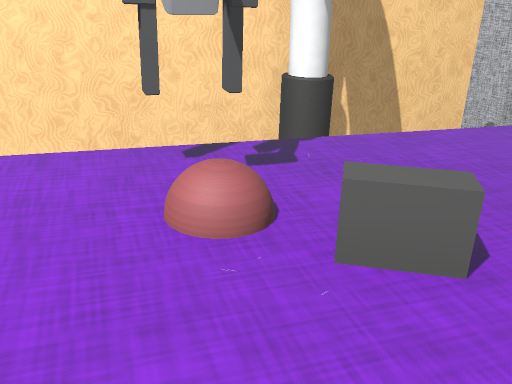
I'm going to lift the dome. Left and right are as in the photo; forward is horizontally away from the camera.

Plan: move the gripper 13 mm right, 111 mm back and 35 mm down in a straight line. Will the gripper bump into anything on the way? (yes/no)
yes
